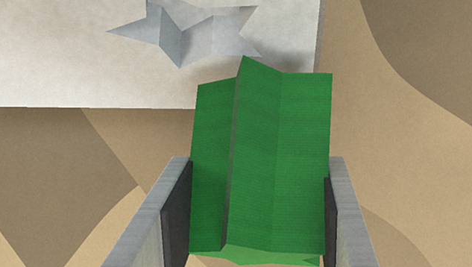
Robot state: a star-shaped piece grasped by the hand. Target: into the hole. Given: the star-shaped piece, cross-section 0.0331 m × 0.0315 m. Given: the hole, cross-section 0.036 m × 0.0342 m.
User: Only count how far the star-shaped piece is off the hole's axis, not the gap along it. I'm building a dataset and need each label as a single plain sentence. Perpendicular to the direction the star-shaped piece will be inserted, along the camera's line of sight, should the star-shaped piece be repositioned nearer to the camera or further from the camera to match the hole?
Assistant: It should be repositioned nearer to the camera.
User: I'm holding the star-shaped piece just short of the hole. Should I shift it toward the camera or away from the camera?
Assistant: I should shift it toward the camera.
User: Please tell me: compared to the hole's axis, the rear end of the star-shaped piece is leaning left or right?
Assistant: left
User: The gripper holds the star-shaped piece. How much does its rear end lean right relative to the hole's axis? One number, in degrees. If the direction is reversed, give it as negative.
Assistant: -3
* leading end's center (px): (270, 88)
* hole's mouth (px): (191, 32)
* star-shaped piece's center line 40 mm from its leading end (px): (258, 256)
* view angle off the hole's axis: 61°
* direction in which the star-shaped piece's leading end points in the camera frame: [0.06, -0.96, 0.27]
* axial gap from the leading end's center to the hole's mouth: 7.2 mm
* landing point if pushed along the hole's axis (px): (271, 61)
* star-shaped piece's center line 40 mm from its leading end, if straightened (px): (266, 256)
